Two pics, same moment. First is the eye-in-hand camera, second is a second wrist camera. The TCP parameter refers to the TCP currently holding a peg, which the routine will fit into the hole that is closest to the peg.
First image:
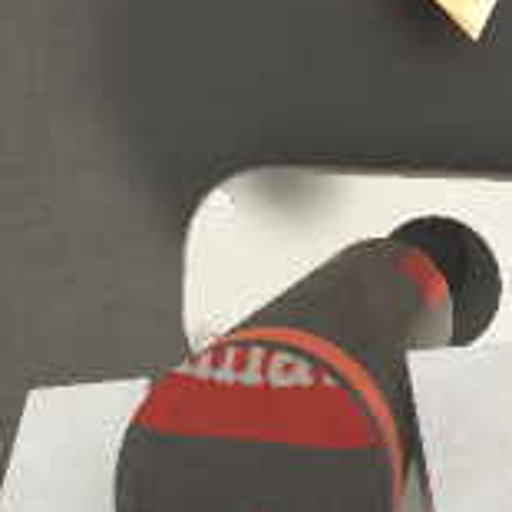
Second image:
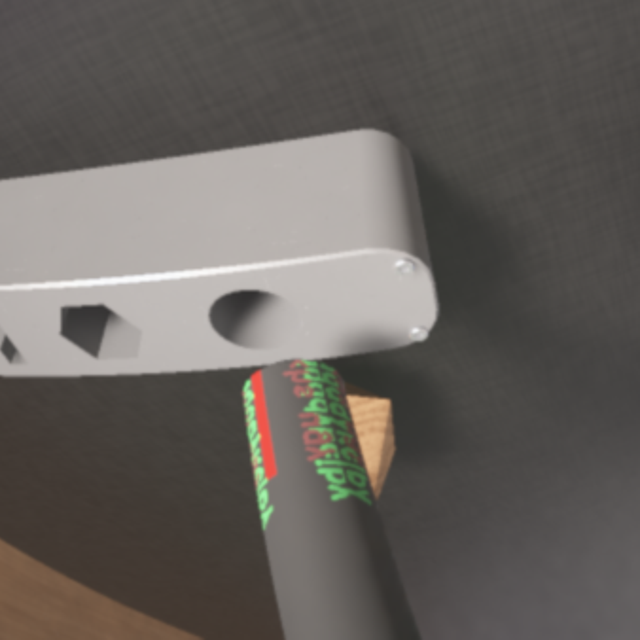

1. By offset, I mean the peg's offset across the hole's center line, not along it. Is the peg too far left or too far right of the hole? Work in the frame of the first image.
left

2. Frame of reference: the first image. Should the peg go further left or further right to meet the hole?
right

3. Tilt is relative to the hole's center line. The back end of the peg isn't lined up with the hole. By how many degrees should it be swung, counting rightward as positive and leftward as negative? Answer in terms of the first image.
+9.5°

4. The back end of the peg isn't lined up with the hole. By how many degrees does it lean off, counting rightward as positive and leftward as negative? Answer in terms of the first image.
-9.5°

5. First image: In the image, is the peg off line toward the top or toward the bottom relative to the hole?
Toward the bottom

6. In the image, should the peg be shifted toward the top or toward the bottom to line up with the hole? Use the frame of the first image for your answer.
Toward the top
